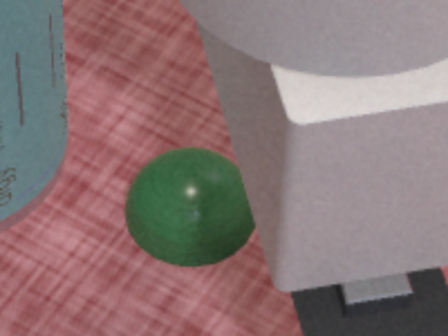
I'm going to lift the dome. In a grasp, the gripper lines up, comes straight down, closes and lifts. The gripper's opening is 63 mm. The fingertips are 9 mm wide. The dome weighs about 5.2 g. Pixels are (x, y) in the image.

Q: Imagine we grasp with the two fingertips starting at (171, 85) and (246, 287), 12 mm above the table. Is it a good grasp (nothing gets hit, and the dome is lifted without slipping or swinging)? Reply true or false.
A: false
